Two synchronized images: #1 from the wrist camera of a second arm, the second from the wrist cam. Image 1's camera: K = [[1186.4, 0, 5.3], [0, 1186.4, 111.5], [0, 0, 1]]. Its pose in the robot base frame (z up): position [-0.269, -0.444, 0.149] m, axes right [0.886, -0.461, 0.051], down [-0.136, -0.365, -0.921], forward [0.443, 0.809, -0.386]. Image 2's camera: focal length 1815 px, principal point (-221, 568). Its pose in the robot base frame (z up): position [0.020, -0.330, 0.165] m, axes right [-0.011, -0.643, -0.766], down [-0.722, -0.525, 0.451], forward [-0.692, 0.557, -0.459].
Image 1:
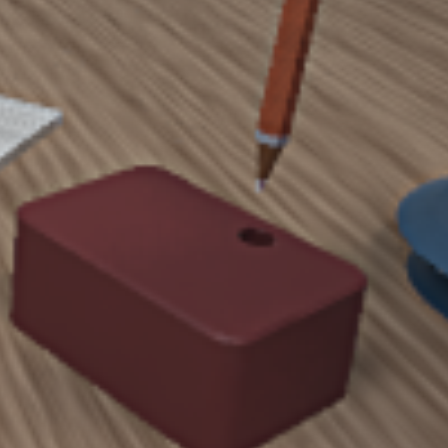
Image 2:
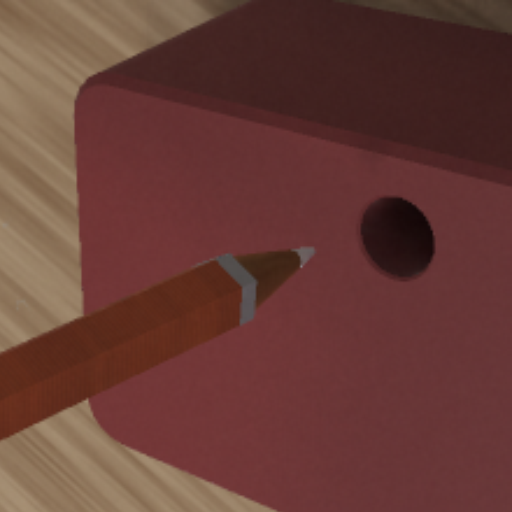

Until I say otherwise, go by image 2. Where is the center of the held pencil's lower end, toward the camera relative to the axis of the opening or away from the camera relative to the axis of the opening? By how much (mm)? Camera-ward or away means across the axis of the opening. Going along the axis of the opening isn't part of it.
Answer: away, 0.6 mm

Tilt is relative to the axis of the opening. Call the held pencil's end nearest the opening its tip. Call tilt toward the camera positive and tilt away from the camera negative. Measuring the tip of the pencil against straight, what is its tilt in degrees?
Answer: -4°

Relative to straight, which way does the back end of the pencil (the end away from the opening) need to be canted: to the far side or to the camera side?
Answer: Far side

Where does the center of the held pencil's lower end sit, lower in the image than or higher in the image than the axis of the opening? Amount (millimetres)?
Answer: higher, 3.3 mm

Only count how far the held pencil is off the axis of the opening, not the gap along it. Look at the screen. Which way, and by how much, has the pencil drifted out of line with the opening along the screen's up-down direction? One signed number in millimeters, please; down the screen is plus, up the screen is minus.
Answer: -3.3 mm
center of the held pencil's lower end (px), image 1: (259, 191)
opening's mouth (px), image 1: (256, 236)
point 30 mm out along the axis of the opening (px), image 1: (273, 125)
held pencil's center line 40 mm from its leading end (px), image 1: (293, 36)
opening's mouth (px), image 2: (395, 238)
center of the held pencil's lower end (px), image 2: (312, 251)
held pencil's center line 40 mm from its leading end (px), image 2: (43, 375)
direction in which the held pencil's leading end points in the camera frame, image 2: [0.77, -0.38, 0.51]
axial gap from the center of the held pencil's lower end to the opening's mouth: 10.7 mm
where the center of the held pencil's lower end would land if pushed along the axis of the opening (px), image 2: (375, 213)
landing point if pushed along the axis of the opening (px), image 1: (254, 230)

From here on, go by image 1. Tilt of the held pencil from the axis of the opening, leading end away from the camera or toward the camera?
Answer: toward

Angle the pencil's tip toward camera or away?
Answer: away
